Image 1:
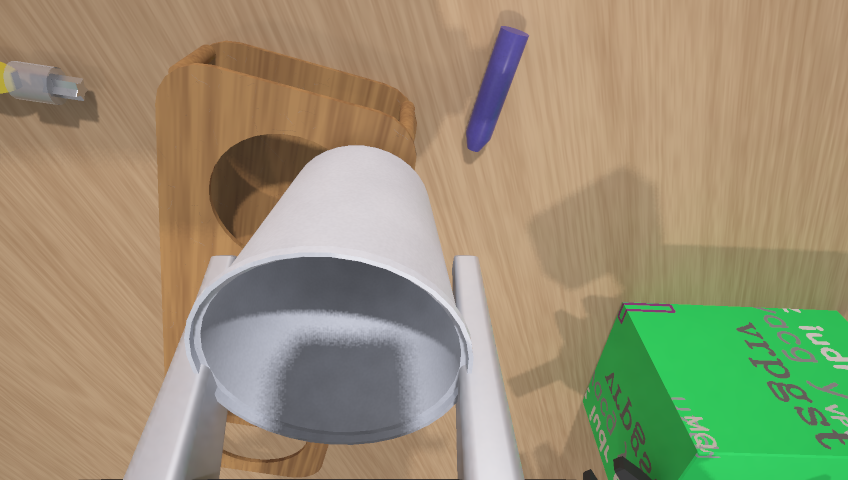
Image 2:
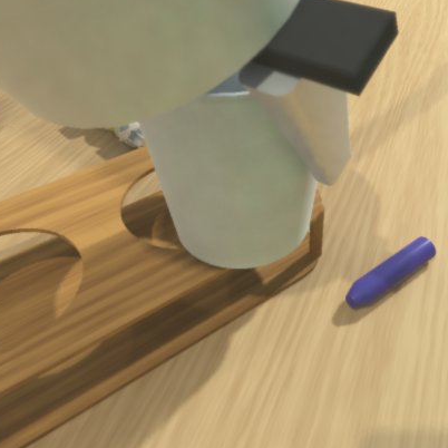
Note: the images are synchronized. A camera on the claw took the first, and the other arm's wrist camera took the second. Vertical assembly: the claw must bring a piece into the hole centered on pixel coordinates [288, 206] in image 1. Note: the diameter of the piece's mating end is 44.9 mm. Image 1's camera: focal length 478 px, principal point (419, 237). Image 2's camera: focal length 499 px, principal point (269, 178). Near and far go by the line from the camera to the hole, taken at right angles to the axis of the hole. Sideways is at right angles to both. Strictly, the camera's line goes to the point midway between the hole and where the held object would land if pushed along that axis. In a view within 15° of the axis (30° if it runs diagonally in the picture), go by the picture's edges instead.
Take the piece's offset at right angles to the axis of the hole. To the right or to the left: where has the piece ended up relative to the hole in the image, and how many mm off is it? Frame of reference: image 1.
To the right, 22.4 mm
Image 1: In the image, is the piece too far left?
No
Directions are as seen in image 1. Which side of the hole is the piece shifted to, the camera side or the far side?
The camera side, 9.1 mm.
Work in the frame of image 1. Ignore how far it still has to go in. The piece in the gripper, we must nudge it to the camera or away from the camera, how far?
Away from the camera, 9.1 mm.
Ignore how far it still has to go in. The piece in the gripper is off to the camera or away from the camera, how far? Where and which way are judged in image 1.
To the camera, 9.1 mm.
